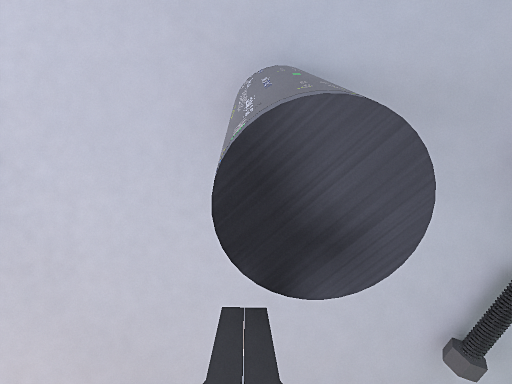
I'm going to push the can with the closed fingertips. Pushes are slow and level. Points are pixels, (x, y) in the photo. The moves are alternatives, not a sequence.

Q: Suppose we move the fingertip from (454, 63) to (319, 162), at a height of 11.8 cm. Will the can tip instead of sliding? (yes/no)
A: yes

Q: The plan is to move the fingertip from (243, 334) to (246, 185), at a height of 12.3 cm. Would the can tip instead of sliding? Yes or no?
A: Yes

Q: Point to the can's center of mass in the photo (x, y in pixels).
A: (292, 141)
